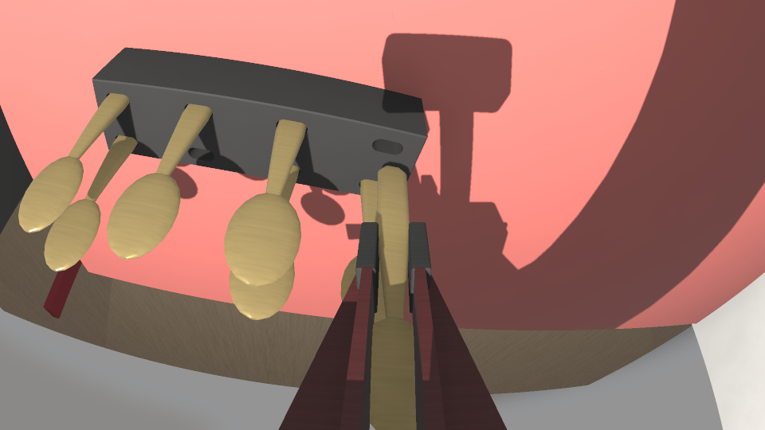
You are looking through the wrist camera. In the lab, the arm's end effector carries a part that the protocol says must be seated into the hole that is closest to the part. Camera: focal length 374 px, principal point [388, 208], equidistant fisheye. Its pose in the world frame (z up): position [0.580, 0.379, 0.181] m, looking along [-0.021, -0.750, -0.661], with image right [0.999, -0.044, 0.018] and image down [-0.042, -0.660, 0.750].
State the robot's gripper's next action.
Swing the part's rear end 2.7° to the far side, pivoting on its leading end. Roll it 2.5° clockwise, as seen from its rear end. Shift the part 1.8 mm left and 5.3 mm to the near side. Then guide it straight in.
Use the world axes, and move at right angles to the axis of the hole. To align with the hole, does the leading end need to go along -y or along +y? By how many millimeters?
+y, 5.3 mm
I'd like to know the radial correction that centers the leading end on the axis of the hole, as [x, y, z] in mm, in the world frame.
[-1.7, 5.3, 0.0]
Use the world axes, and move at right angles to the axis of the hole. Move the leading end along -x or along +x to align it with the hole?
-x
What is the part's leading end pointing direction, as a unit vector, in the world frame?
[0.01, -0.05, -1.00]
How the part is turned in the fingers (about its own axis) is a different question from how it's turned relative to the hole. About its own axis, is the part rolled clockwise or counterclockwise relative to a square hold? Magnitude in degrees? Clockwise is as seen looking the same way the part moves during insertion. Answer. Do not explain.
clockwise, 14.5°
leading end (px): [392, 169]
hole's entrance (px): [387, 147]
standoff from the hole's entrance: 10.9 mm
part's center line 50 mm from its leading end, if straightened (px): [395, 255]
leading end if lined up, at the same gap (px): [388, 161]
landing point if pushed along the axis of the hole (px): [391, 155]
